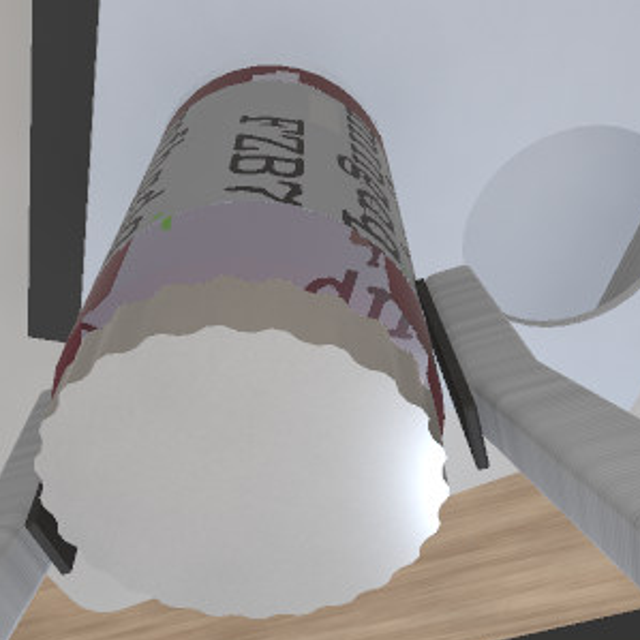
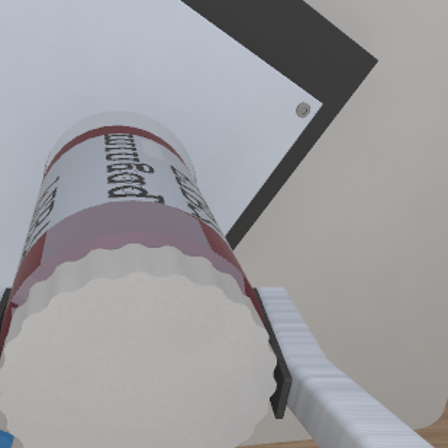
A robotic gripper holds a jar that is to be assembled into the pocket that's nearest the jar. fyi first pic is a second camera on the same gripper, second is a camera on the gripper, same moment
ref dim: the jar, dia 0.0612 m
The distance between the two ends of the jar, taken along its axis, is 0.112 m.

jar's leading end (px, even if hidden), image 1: (272, 184)
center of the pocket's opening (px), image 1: (271, 176)
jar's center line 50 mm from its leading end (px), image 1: (262, 278)
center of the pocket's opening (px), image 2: (120, 191)
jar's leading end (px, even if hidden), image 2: (118, 204)
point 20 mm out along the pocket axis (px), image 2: (118, 210)
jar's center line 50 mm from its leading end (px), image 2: (124, 261)
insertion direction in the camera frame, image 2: [-0.02, -0.57, 0.82]
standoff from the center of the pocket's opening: 11 mm
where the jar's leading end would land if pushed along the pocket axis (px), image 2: (119, 195)
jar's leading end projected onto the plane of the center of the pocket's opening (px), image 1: (271, 171)
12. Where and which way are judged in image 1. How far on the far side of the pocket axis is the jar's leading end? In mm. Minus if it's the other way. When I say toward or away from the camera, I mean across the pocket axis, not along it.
-2
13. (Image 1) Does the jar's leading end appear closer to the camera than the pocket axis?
yes
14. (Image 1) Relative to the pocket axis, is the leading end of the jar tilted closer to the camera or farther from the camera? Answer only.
closer
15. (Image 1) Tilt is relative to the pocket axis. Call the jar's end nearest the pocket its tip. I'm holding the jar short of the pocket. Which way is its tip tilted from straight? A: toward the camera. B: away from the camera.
A
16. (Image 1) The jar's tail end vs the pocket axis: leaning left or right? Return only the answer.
left
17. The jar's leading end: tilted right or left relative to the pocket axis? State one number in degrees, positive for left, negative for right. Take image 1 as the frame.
-3
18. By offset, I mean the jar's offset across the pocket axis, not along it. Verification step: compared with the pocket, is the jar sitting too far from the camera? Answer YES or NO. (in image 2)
YES
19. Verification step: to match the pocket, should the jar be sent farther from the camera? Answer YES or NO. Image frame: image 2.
NO
